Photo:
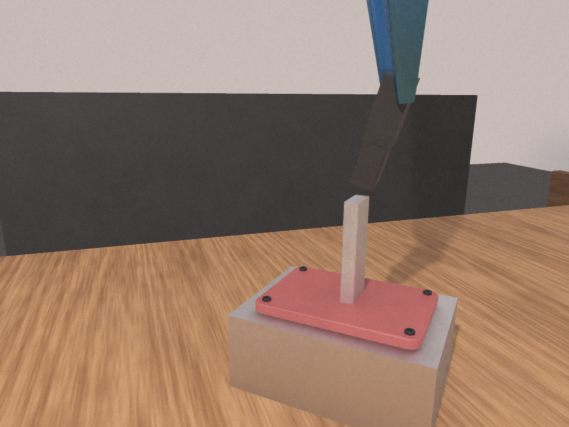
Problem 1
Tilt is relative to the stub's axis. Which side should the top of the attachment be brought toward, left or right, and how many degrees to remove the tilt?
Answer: Left, 15°

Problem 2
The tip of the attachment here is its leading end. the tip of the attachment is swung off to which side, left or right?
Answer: left

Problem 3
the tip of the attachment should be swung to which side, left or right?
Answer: right

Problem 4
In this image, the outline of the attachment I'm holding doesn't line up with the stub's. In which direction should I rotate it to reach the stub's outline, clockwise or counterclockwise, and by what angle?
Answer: Clockwise, 6°.

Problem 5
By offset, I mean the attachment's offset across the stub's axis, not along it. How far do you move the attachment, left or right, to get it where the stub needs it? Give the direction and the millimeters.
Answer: 4 mm left

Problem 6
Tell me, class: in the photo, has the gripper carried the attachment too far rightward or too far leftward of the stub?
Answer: It has carried it too far rightward.

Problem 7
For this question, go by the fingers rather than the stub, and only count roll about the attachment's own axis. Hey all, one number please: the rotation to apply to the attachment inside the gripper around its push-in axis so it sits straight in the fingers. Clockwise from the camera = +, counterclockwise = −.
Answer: -20°

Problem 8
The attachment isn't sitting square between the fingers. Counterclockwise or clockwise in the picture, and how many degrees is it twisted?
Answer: Clockwise, 20°

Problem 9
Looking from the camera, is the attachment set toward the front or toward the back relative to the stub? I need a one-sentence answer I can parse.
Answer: It is set toward the back.

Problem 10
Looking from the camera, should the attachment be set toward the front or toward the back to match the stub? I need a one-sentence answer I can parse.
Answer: It should be set toward the front.

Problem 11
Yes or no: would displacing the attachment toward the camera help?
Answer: Yes

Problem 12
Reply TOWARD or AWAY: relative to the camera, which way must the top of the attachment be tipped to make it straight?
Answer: AWAY
